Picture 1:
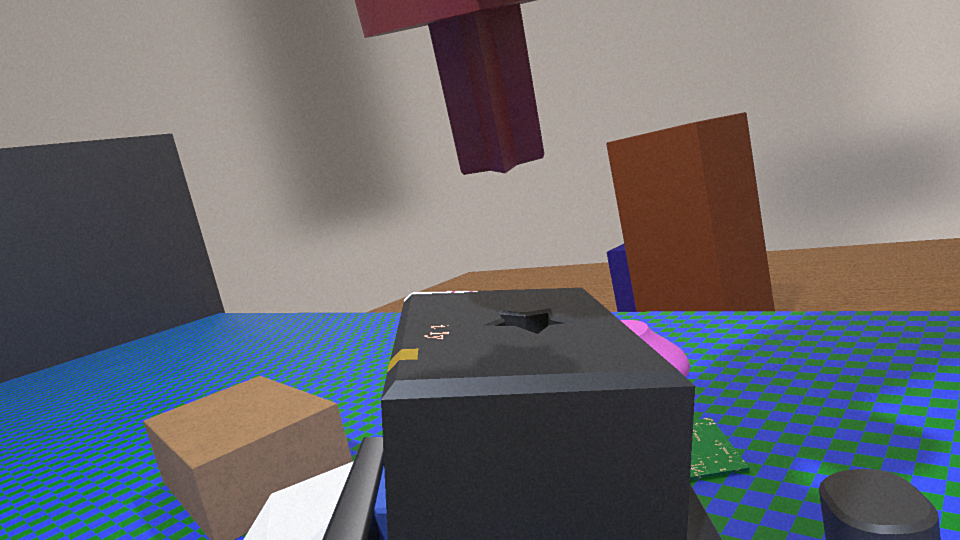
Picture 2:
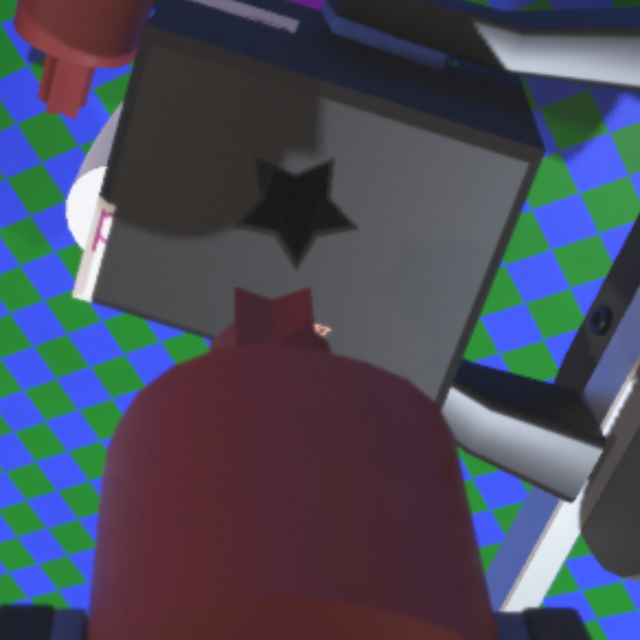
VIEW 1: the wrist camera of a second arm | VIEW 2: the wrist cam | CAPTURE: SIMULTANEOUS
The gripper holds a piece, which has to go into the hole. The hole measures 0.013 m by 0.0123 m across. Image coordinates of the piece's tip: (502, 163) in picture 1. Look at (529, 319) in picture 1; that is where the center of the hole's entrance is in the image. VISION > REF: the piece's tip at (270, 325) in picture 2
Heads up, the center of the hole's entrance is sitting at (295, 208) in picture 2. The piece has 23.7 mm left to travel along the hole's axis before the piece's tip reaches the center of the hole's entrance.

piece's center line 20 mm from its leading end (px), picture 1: (474, 17)
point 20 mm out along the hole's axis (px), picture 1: (529, 188)
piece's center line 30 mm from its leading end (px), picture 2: (284, 562)
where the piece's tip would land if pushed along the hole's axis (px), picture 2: (290, 240)
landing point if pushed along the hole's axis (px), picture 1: (503, 321)

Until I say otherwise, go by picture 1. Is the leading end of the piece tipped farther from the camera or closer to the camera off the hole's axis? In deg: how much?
farther, 13°

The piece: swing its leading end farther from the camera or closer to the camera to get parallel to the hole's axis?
closer

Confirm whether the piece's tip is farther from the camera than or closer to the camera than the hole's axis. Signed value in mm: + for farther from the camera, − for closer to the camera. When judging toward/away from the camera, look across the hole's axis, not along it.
-1.2

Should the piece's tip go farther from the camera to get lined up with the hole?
yes

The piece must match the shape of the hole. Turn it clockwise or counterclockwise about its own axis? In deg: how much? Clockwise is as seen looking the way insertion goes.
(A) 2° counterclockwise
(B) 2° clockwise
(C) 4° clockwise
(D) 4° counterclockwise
D

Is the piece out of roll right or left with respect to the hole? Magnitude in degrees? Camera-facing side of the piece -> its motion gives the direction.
left, 4°

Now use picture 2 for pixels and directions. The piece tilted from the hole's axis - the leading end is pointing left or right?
left

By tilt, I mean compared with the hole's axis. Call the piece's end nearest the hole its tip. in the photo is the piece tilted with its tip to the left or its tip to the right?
left
